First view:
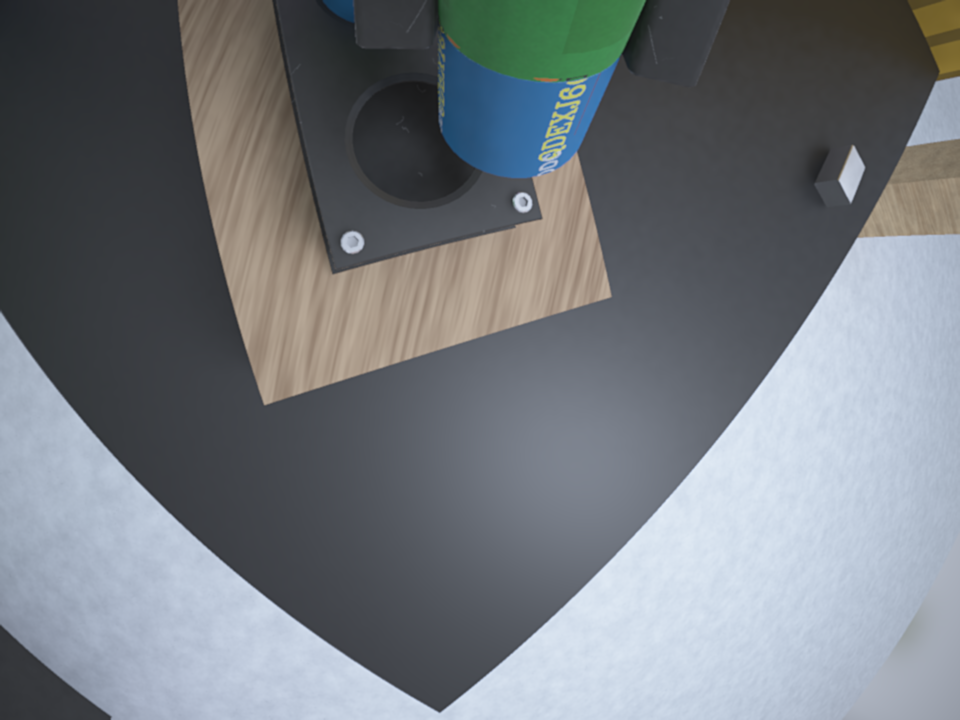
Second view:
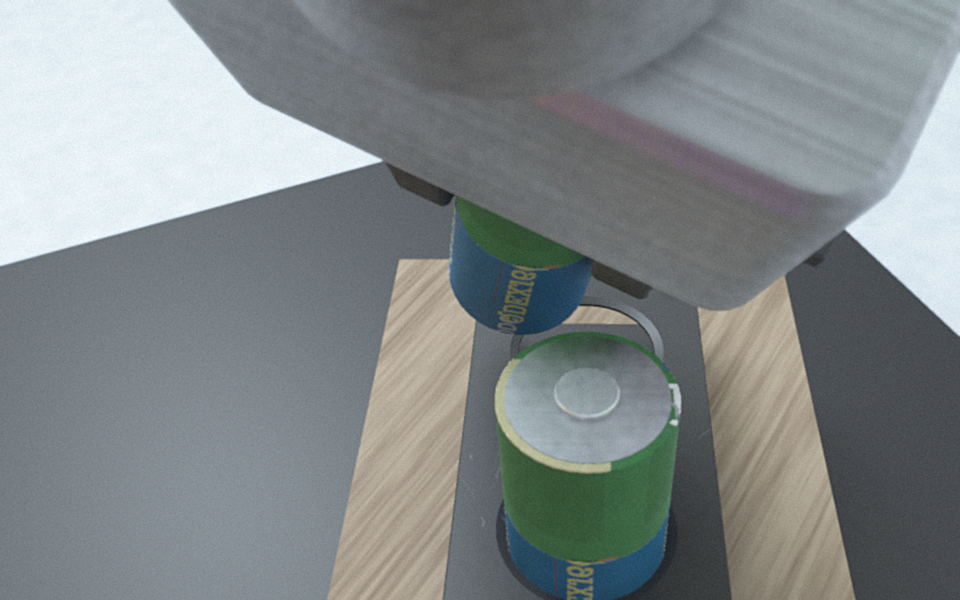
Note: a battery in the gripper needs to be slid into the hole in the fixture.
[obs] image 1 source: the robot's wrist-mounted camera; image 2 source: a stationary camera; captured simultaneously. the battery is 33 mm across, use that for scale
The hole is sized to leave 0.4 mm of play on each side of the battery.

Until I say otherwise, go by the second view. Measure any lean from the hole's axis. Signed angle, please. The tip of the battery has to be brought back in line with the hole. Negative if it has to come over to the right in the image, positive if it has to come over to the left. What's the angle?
-9°
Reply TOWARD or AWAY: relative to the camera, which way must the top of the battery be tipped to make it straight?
AWAY
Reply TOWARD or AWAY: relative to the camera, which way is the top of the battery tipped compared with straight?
TOWARD
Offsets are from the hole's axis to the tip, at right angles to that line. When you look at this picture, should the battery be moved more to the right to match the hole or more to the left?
right
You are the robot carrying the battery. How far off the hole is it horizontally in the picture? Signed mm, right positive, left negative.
-16 mm
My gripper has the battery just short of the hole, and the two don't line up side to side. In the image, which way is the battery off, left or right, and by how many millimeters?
Left, 16 mm
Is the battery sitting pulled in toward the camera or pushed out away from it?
Pushed out away from the camera, 5 mm.
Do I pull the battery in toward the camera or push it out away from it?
Pull it in toward the camera, 5 mm.
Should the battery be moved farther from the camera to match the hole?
No
